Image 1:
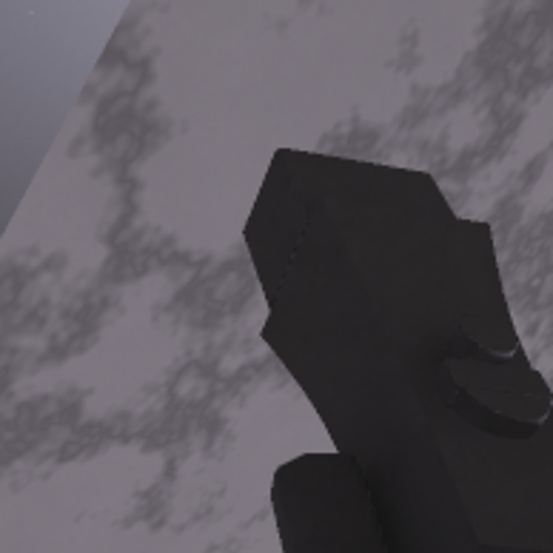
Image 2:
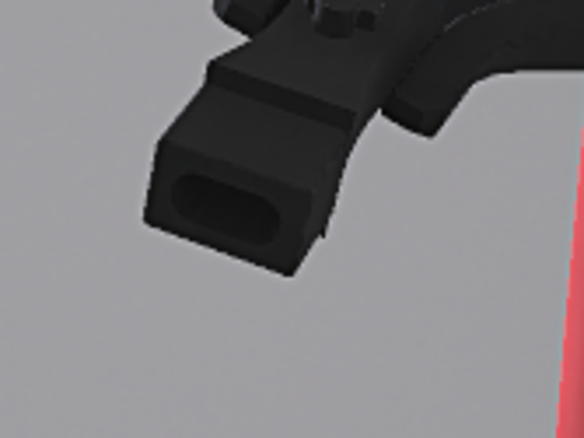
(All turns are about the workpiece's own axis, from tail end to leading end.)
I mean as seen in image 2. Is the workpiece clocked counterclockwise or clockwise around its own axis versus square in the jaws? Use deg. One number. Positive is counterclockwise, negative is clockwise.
11
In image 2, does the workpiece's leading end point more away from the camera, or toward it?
Toward
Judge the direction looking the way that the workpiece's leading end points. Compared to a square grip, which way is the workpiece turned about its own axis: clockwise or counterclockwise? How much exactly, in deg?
11° clockwise
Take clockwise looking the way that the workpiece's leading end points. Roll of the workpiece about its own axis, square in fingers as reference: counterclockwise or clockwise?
Clockwise
